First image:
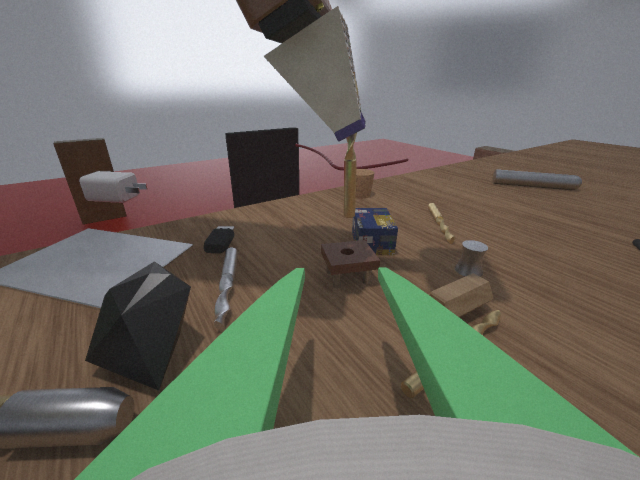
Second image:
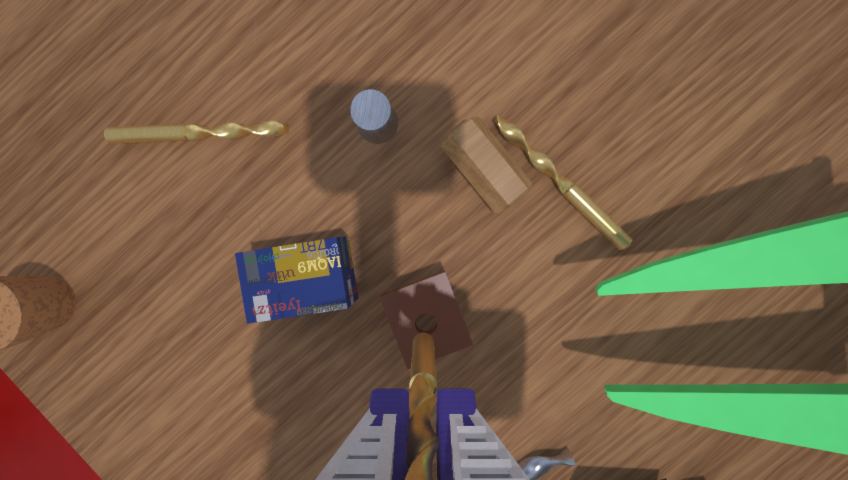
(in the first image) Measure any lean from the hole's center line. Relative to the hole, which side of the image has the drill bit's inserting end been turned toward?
Right
